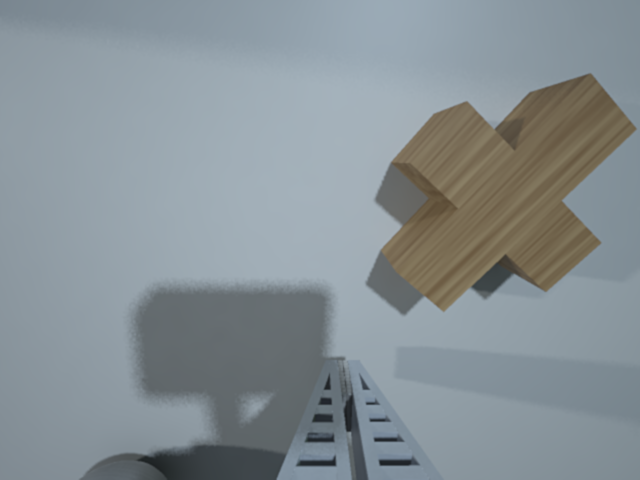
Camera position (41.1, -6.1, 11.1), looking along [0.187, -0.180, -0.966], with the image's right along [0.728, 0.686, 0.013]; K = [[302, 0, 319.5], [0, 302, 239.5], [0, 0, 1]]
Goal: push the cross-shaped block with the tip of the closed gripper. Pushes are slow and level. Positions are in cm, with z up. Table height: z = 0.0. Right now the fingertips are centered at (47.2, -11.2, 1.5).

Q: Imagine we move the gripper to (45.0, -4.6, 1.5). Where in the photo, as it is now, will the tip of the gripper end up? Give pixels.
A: (437, 210)

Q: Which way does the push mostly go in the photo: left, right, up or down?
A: up

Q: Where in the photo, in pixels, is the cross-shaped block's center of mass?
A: (487, 199)

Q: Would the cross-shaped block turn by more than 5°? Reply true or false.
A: true

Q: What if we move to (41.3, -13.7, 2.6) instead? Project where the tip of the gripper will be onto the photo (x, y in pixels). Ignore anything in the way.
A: (156, 344)

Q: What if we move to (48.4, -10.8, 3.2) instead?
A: (381, 428)
